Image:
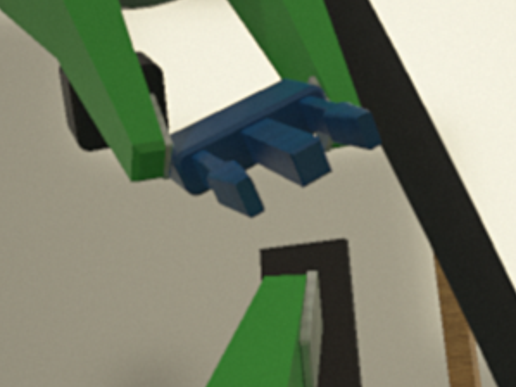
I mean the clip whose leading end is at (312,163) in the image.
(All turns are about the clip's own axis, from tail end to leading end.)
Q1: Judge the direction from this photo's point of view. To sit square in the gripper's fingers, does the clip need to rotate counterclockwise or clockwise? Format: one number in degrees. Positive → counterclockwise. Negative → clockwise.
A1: -19
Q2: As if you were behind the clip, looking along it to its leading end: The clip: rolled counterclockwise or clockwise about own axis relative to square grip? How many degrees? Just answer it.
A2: 19° clockwise
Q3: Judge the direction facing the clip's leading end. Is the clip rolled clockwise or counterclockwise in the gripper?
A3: Counterclockwise
